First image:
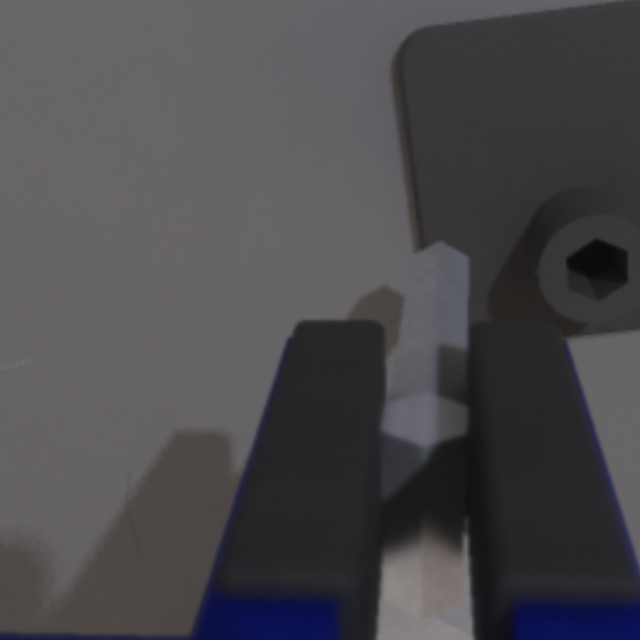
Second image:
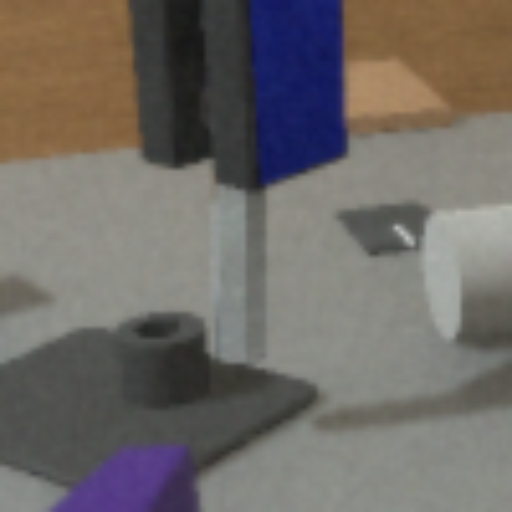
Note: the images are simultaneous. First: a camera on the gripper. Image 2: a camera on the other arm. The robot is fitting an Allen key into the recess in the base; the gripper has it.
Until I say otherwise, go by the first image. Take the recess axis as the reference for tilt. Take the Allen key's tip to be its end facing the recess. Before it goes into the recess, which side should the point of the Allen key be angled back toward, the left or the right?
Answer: It should be angled back toward the left.
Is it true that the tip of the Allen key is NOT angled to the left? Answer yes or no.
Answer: yes
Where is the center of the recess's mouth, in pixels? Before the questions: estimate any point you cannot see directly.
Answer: (597, 270)
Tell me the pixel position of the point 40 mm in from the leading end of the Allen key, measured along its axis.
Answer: (425, 444)
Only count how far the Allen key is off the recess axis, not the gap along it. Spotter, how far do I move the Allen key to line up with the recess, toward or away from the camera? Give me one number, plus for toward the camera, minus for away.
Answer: -7.5 mm
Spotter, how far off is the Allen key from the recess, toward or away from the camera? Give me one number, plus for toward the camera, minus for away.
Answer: +7.5 mm
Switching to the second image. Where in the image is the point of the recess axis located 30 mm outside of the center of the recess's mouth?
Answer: (143, 160)
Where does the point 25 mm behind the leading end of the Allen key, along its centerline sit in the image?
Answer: (239, 211)
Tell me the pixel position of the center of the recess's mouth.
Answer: (159, 328)
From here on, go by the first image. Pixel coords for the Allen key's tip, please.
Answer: (440, 269)
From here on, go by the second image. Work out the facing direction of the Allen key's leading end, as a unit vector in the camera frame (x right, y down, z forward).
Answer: [-0.05, 0.90, 0.44]
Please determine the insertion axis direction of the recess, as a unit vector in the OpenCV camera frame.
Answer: [0.02, 0.92, 0.40]
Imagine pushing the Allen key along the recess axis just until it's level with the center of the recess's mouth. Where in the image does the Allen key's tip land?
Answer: (240, 358)
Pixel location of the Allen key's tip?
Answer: (240, 355)
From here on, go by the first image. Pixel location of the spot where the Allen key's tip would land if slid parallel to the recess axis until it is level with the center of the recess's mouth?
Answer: (439, 268)
